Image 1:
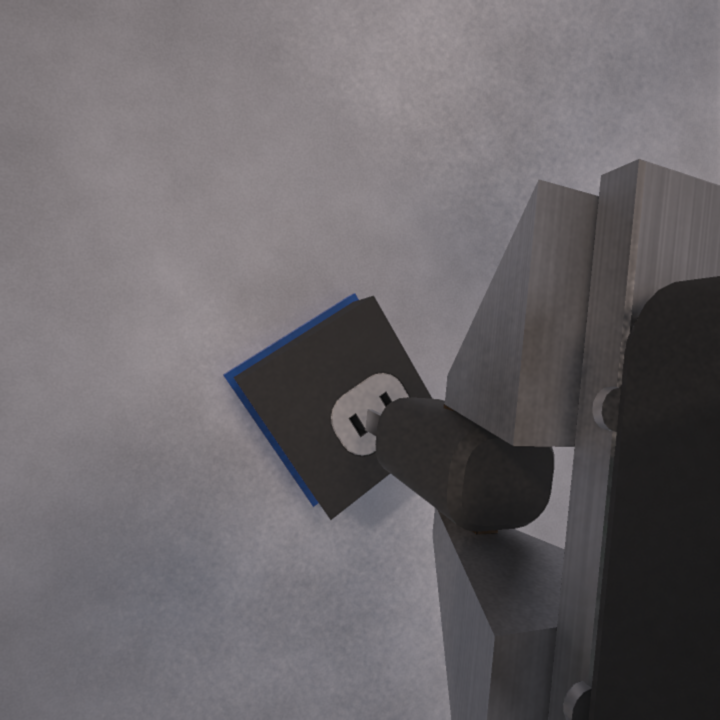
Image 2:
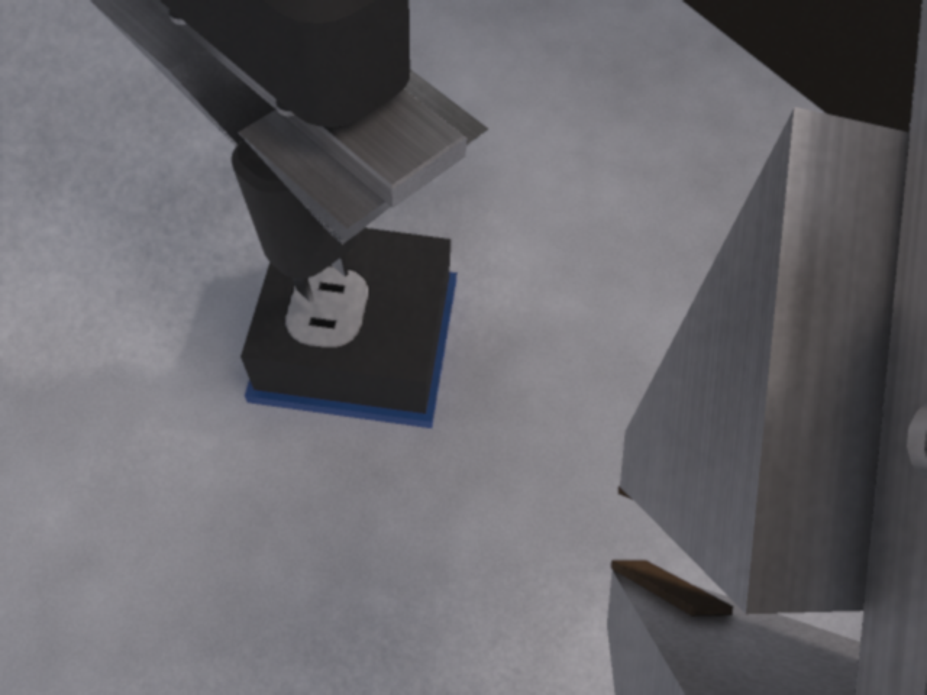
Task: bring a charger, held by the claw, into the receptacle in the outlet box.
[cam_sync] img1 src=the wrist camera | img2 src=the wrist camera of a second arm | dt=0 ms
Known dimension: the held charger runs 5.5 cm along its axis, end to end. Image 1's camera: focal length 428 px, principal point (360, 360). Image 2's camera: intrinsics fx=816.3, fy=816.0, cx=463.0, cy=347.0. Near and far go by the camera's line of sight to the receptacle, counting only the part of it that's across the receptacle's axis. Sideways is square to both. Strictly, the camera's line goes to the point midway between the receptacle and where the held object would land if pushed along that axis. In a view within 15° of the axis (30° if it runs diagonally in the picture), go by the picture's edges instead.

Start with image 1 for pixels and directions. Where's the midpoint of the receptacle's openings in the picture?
(373, 414)

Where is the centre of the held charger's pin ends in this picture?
(387, 420)

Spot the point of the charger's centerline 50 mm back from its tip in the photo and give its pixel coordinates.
(492, 472)

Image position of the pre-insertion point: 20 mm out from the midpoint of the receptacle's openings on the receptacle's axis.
(398, 424)

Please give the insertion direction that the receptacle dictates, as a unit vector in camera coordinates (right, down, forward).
[-0.33, -0.03, 0.94]

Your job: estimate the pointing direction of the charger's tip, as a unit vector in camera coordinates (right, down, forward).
[-0.36, -0.08, 0.93]

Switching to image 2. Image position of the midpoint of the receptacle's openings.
(327, 305)

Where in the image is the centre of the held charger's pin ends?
(323, 283)

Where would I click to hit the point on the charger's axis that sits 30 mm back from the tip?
(304, 215)

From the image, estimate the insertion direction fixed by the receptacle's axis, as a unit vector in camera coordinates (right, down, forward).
[-0.04, 0.49, 0.87]

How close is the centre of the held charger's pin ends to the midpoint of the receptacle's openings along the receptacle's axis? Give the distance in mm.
12 mm

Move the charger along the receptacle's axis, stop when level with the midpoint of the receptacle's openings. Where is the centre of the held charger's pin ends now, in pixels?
(327, 305)

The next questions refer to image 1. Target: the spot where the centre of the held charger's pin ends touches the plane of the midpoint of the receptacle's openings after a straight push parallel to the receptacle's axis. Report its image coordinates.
(373, 414)

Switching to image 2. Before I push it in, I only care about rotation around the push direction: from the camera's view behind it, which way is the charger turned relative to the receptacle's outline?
Clockwise

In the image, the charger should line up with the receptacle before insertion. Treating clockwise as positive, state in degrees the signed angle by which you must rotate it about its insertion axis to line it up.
-38°

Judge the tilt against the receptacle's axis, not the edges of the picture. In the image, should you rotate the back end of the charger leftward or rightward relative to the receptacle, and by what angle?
Rightward, 3°

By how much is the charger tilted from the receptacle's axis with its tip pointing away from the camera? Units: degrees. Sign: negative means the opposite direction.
-1

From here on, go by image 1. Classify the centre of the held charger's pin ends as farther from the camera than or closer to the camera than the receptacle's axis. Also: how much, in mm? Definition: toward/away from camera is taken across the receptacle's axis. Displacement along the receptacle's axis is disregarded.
0 mm

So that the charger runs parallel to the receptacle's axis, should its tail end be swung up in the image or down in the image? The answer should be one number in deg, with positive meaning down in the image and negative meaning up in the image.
-2

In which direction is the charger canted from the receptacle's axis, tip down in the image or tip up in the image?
Up
